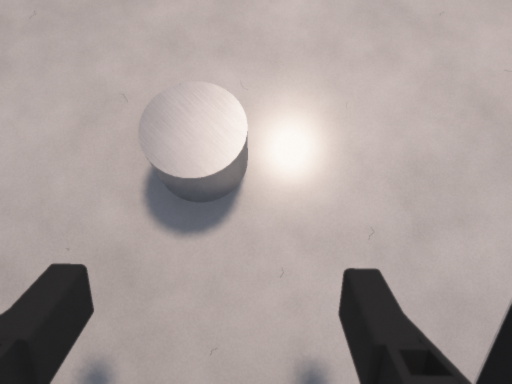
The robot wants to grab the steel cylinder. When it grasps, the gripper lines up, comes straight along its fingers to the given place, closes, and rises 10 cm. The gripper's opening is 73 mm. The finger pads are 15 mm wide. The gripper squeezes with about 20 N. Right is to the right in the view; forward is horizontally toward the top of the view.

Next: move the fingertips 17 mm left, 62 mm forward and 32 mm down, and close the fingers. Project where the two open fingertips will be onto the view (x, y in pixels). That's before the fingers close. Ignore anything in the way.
[101, 145] and [272, 148]

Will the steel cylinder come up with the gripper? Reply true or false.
true

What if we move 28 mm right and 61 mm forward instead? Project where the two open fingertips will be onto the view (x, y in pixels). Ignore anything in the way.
[197, 106] and [407, 110]

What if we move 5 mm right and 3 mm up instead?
[106, 288] and [361, 292]

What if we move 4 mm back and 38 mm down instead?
[130, 306] and [318, 309]

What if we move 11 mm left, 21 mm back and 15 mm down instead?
[67, 361] and [300, 364]

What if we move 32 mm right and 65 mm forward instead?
[210, 98] and [418, 102]

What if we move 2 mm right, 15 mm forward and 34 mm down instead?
[136, 256] and [322, 259]
